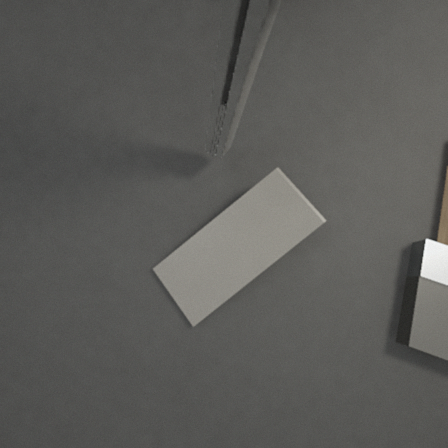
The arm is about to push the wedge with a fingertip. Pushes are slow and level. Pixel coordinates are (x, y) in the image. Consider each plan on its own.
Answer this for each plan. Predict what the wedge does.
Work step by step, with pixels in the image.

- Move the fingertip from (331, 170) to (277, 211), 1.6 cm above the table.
Center of mass: (251, 234)
Looking along the push, its line passes 0.1 cm right of the center of mass.
That leaves almost no lever to turn it.
Answer: It slides along with almost no turn.

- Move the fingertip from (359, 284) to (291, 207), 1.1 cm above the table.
Center of mass: (251, 234)
Looking along the push, its line passes 3.4 cm right of the center of mass.
Pushing on the right turns it counterclockwise.
Answer: It slides, and turns counterclockwise by about 25° (seen from above).

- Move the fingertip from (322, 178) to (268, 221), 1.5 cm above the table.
Center of mass: (251, 234)
The line of the push goes through the center of mass.
That leaves almost no lever to turn it.
Answer: It slides along with almost no turn.

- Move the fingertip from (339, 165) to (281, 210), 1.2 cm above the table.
Center of mass: (251, 234)
The line of the push goes through the center of mass.
That leaves almost no lever to turn it.
Answer: It slides along with almost no turn.
